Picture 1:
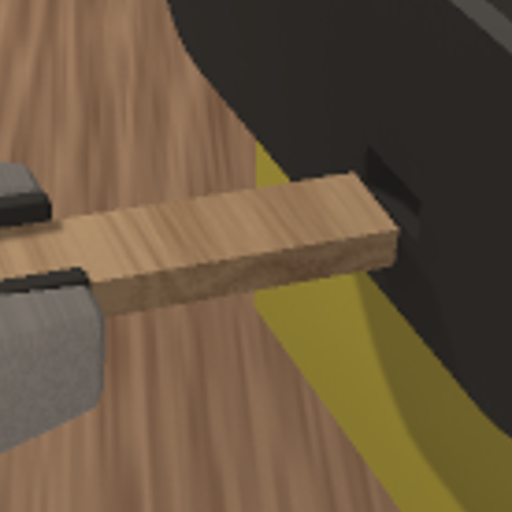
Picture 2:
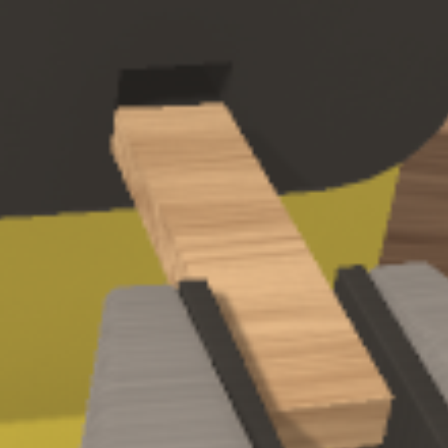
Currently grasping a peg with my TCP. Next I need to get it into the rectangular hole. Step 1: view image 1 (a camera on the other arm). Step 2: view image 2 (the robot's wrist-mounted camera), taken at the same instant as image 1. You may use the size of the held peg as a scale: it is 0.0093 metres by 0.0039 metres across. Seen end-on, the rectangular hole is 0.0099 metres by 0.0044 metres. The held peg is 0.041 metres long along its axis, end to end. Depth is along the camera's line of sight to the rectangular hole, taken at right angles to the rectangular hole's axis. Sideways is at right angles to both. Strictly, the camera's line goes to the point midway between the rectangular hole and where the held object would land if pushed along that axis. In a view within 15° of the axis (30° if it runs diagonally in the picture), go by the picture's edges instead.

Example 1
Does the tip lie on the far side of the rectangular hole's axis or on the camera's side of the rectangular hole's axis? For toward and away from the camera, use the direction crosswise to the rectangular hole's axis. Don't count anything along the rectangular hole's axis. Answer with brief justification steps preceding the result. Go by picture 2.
Picture 2: tip at (168, 126), rectangular hole at (174, 88)
Picture 1: tip at (373, 218), rectangular hole at (391, 191)
Let g be the gap along the axis, d the offset away from picture 2's camera, and s the offset to the right in picture 2
s ≈ -2.0 mm
In picture 2 it looks 2.5 mm out along the axis: 0.59 g + 0.81 d + 0.01 s = 2.5
In picture 1 it looks 2.2 mm out along the axis: 0.91 g + 0.06 d - 0.41 s = 2.2
Solving: g = 1.4 mm, d = 2.1 mm
Answer: far side

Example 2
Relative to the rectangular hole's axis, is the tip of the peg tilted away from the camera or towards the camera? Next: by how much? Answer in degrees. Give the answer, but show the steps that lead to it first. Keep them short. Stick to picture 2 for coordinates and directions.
If it were straight, the peg would be seen about 37° from end-on
It's seen about 32° from end-on
Its tail end leans 37 - 32 = 5° towards the camera, so its tip points away from the camera
Answer: 5° away

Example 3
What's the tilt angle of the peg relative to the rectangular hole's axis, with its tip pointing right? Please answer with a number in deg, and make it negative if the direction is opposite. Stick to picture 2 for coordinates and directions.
1

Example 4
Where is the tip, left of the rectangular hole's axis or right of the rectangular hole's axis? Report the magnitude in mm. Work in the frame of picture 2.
2.0 mm left

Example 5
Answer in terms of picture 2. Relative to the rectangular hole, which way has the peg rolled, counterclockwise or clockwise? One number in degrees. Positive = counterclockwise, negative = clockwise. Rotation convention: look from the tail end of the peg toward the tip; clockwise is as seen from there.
0

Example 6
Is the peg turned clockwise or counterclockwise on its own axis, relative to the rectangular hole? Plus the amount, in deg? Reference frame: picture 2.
0°
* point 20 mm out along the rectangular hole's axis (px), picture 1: (182, 247)
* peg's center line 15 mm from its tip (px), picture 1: (216, 244)
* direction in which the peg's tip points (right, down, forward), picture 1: [0.93, -0.12, 0.35]
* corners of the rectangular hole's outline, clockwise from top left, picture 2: (120, 69), (233, 61), (226, 106), (114, 115)
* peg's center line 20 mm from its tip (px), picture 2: (231, 253)
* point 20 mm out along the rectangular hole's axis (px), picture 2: (250, 224)
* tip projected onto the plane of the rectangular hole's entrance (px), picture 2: (163, 118)
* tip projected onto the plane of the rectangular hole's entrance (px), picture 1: (387, 214)
